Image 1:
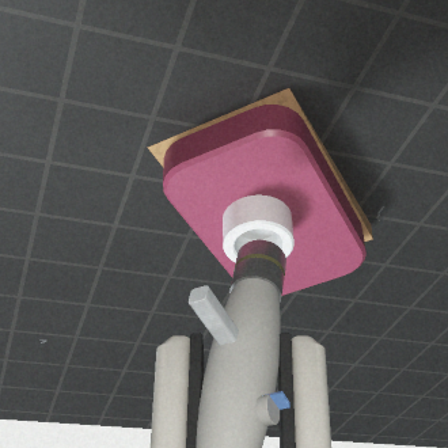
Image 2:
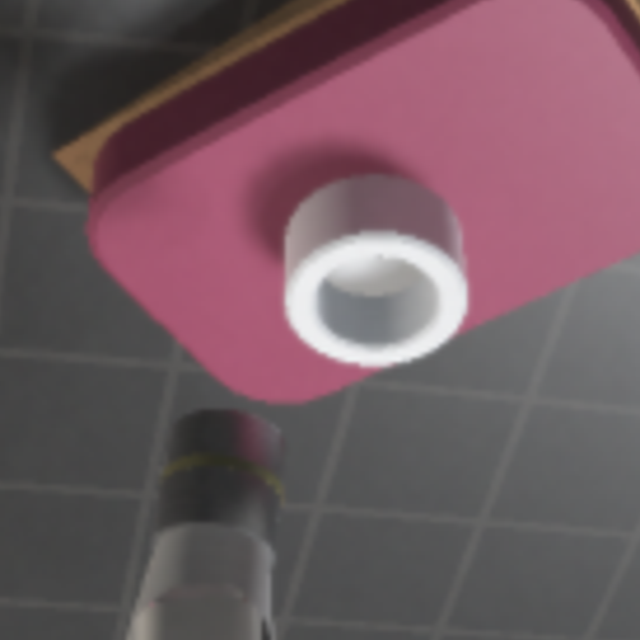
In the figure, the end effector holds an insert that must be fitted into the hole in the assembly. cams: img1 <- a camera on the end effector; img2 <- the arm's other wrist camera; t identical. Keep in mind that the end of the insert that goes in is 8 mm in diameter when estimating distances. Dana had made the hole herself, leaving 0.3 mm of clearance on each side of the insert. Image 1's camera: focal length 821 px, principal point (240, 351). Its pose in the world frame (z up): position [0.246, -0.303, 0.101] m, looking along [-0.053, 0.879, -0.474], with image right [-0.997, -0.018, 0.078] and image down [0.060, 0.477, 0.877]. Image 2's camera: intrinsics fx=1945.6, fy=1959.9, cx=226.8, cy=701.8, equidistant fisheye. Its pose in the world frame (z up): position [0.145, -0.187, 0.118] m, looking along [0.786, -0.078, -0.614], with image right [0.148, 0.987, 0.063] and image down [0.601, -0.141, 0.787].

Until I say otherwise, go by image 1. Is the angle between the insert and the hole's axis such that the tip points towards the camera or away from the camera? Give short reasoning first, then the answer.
If it were straight, the insert would be seen about 50° from end-on
It's seen about 43° from end-on
Its tail end leans 50 - 43 = 7° towards the camera, so its tip points away from the camera
So: away
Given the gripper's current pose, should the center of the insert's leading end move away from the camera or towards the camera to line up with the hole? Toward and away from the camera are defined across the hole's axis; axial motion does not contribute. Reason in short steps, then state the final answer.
Image 1: tip at (262, 257), hole at (258, 246)
Image 2: tip at (227, 439), hole at (376, 304)
Let g be the gap along the axis, d the offset away from image 1's camera, and s the offset to the right in image 1
s ≈ 0.4 mm
In image 1 it looks 1.8 mm out along the axis: 0.76 g + 0.65 d = 1.8
In image 2 it looks -10.2 mm across the axis (right is positive): 0.99 d - 0.13 s = -10.2
Solving: g = 11.1 mm, d = -10.3 mm
So: away
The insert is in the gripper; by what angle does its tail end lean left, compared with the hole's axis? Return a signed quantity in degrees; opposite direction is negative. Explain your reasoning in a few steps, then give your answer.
Tip at (262, 257)
30 mm back along its center line: (235, 406)
If it were straight, that would be at (272, 423)
The difference has a component of 35.2 px left
At about 7.26 px/mm, that's 35.2 / 7.26 = 4.8 mm
Its tail end leans asin(4.8 / 30) = 9° that way, so its tip points right
So: 9
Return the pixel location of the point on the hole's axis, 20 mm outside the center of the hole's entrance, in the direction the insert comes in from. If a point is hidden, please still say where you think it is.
(264, 339)
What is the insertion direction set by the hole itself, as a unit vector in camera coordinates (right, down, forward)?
[-0.03, -0.83, 0.55]
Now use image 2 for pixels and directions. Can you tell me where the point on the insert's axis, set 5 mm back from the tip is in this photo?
(218, 505)
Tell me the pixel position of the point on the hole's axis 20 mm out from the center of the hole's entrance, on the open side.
(386, 527)
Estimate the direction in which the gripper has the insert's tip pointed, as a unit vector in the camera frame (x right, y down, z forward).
[0.12, -0.91, 0.40]
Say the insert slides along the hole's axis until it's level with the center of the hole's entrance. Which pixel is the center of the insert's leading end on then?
(230, 320)
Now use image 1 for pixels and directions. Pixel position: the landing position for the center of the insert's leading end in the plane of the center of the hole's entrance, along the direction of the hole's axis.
(258, 206)
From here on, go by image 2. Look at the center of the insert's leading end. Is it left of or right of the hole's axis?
left
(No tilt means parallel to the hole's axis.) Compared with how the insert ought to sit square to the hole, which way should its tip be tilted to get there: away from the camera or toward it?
Away from the camera
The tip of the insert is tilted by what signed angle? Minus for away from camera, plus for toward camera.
+11°
